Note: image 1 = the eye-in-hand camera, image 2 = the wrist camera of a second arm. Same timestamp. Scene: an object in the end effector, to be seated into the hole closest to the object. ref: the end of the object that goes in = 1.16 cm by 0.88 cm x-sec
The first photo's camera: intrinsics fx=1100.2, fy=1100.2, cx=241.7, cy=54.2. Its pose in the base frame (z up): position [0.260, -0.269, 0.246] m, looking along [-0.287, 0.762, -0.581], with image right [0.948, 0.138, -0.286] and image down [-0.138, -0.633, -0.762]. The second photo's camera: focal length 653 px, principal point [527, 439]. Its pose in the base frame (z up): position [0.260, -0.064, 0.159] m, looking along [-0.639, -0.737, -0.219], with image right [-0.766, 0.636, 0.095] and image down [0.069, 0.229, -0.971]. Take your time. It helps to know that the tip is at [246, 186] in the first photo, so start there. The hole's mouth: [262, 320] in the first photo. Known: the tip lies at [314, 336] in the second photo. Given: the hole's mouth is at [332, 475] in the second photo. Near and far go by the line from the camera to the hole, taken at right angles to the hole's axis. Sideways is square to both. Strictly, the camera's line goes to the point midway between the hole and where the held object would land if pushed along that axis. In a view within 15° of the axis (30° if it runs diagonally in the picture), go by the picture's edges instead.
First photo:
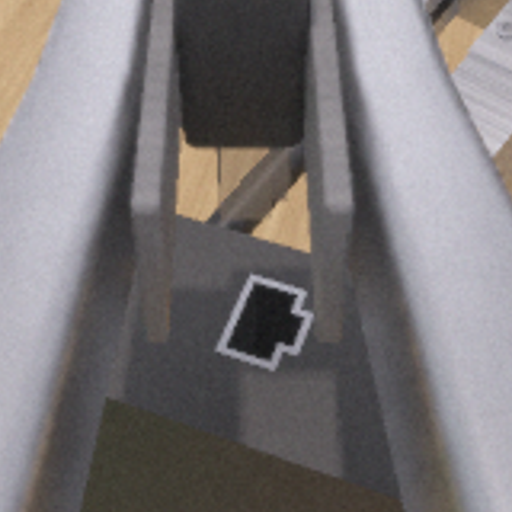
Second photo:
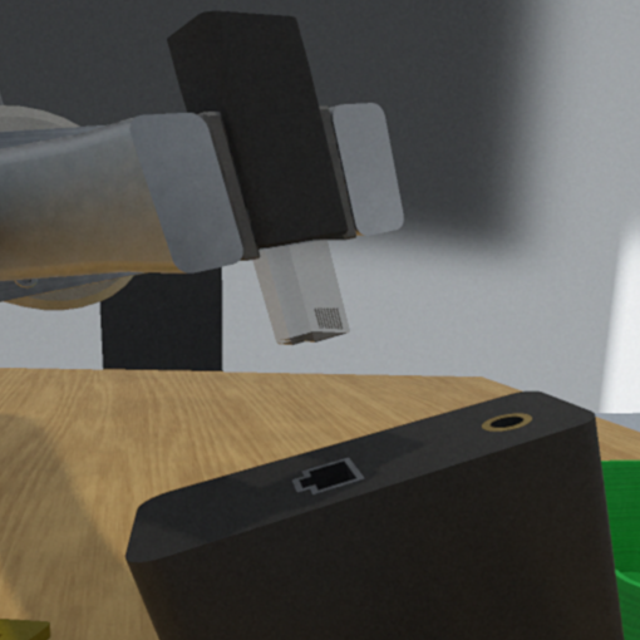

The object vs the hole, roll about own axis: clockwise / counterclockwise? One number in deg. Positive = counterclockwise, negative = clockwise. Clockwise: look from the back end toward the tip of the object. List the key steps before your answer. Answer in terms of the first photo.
Across its tip, its midline runs from [212, 186] to [279, 185]
Matched to the hole, that would run from [215, 177] to [277, 195]
So it's rolled about 21° counterclockwise
Answer: +21
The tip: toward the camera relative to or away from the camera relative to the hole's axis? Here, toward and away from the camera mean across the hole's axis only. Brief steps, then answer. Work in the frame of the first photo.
The first photo: tip at [246, 186], hole at [262, 320]
The second photo: tip at [314, 336], hole at [332, 475]
Let g be the gap along the axis, d the offset away from the first photo's camera, and s the offset to the right in the first photo
s ≈ -1.5 mm
In the first photo it looks 17.2 mm out along the axis: 0.55 g + 0.84 d + 0.01 s = 17.2
In the second photo it looks 22.9 mm out along the axis: 0.95 g - 0.29 d - 0.15 s = 22.9
Solving: g = 25.1 mm, d = 4.1 mm
Answer: away
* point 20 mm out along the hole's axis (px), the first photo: [259, 235]
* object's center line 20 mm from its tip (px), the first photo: [243, 75]
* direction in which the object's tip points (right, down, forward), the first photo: [0.02, 0.74, 0.67]
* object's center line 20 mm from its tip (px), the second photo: [280, 210]
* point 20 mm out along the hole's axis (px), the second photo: [302, 368]
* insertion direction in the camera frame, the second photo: [0.16, 0.93, 0.33]
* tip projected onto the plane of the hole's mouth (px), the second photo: [351, 475]
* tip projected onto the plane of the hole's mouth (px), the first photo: [250, 297]
